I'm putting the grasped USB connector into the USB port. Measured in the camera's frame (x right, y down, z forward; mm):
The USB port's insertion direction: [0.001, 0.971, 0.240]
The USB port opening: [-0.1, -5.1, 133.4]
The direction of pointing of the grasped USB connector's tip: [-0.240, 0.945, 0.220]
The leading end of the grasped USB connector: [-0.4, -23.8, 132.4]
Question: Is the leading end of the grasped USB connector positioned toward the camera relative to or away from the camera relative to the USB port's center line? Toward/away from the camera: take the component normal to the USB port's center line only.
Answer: away

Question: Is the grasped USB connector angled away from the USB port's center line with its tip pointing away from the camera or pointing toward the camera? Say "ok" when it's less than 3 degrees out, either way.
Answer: ok

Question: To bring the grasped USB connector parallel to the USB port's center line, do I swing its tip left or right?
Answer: right
